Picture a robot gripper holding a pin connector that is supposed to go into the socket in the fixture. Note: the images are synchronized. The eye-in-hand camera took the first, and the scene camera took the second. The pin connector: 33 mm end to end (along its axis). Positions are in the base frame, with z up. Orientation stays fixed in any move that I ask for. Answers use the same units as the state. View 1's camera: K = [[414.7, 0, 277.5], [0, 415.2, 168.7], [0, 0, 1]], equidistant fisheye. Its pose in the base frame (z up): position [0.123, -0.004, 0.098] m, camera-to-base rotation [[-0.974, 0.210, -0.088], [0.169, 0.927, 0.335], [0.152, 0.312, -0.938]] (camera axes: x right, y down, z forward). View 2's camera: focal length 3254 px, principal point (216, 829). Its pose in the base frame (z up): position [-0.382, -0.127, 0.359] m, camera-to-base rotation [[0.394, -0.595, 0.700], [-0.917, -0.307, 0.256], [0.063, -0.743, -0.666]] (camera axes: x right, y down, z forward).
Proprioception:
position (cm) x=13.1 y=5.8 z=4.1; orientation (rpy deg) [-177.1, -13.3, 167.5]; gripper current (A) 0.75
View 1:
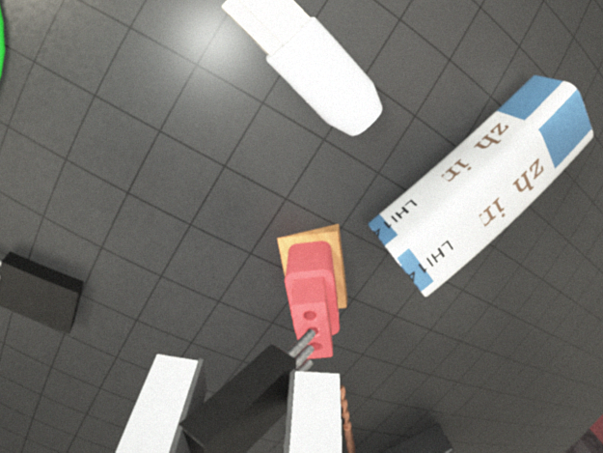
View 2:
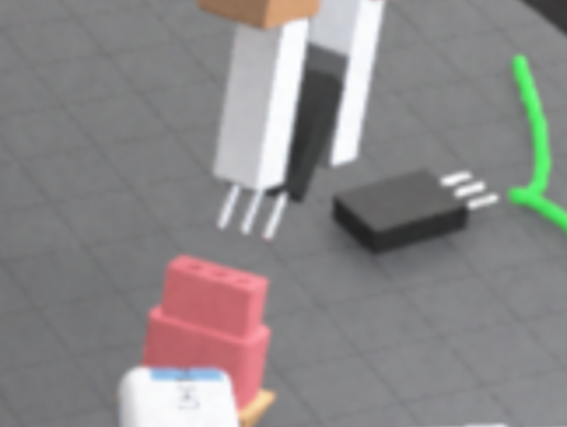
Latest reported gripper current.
0.75 A
